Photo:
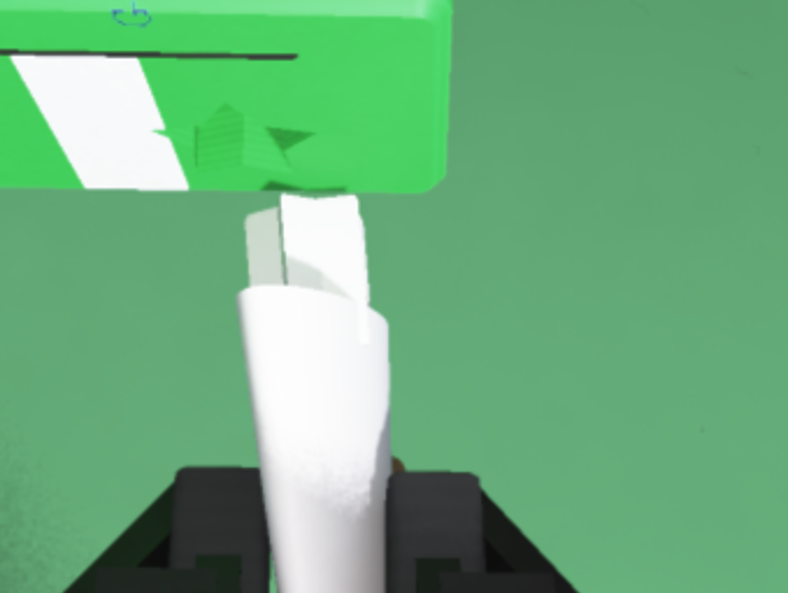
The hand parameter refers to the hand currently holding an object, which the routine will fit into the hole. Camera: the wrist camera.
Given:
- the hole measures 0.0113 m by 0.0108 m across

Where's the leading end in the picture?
[308, 210]
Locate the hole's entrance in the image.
[236, 143]
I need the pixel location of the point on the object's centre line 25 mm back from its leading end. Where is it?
[335, 543]
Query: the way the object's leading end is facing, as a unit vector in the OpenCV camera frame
[-0.08, -1.00, 0.04]
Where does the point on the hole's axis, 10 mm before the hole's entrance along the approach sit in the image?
[232, 283]
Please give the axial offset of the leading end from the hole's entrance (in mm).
1.0 mm
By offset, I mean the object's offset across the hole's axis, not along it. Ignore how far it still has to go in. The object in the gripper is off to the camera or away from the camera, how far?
Away from the camera, 8.2 mm.
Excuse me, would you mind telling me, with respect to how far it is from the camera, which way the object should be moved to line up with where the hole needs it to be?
Nearer the camera
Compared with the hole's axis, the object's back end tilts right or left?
Right
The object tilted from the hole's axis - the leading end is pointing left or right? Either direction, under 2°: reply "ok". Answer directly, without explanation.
Left
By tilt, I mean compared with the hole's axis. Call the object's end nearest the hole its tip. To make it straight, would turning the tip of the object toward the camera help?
No
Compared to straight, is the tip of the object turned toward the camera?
Yes
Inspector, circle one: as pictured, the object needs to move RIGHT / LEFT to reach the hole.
Left
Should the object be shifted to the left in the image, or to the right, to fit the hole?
It should be shifted to the left.
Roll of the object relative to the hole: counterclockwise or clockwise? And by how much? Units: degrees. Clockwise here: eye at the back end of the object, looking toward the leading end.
Counterclockwise, 20°
